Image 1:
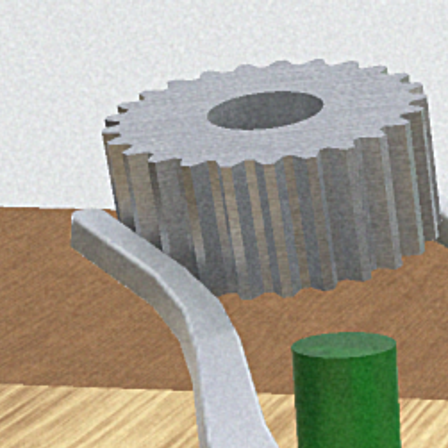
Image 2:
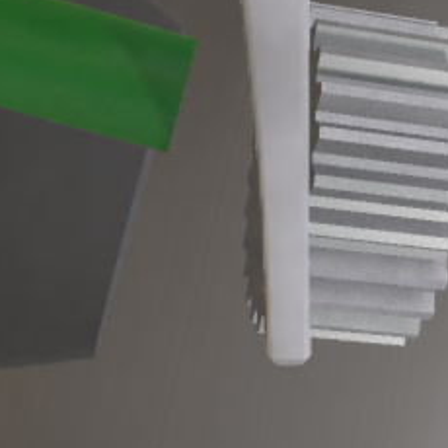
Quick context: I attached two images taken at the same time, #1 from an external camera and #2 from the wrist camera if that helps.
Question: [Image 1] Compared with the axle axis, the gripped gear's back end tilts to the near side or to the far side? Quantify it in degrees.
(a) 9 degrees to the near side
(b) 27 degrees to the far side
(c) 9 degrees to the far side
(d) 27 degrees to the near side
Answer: a
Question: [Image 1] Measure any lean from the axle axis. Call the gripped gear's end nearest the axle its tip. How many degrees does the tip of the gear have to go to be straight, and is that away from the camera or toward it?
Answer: 9°, toward the camera
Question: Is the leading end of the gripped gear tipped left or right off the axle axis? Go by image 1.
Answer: Right
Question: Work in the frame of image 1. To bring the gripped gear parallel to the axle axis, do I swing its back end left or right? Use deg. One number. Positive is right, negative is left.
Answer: 4
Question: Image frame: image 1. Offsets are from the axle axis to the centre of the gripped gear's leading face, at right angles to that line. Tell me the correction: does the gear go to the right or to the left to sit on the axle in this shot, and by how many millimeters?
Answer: To the right, 6.6 millimeters
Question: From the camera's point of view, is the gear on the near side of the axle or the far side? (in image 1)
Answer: The far side.
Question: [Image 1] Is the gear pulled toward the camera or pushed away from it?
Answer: pushed
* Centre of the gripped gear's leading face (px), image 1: (284, 237)
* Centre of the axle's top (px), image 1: (343, 344)
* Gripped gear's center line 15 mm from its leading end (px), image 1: (267, 123)
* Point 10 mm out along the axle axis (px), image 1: (339, 266)
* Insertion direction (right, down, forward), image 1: [0.01, 0.94, 0.35]
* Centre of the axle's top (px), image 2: (181, 96)
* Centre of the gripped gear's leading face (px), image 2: (277, 167)
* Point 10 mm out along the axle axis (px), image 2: (267, 120)
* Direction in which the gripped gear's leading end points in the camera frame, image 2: [-0.97, -0.11, -0.20]
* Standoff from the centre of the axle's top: 13.1 mm
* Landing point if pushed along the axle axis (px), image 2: (170, 138)
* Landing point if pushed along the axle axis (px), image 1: (290, 339)
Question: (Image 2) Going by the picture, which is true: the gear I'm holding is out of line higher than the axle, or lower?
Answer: lower
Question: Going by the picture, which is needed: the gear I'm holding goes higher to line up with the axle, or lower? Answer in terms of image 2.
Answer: higher
